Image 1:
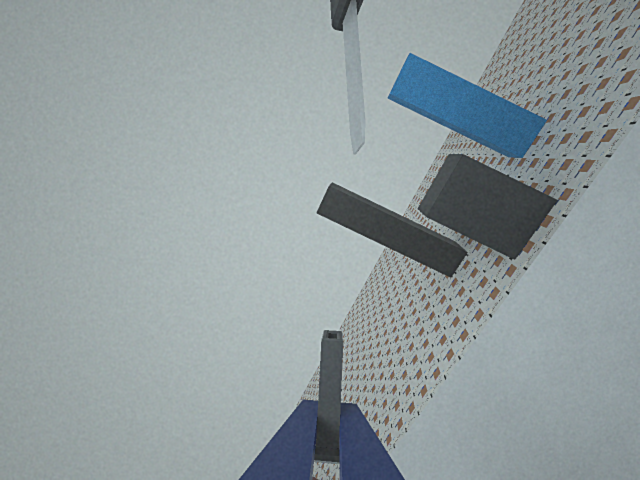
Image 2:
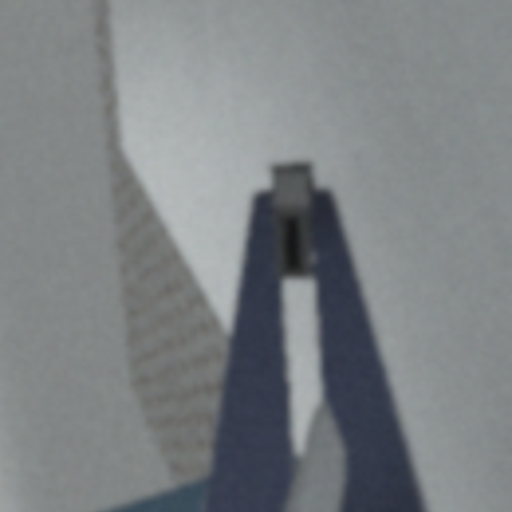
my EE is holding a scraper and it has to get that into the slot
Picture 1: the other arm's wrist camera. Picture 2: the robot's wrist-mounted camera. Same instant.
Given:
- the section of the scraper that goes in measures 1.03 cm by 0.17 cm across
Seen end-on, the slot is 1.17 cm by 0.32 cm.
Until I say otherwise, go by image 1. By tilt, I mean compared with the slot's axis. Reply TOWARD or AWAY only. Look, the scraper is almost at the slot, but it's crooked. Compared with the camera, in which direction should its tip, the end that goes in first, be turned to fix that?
AWAY
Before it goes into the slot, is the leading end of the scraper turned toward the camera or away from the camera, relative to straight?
toward
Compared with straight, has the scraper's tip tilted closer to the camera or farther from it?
Closer to the camera.
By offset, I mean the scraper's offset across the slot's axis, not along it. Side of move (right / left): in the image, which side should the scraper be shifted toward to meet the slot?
Left
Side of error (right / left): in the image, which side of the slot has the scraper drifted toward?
Right
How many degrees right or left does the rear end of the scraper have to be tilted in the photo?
5.9° right.
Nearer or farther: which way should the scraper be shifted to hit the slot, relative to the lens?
Farther
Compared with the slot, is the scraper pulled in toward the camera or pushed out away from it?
Pulled in
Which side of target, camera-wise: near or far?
Near.
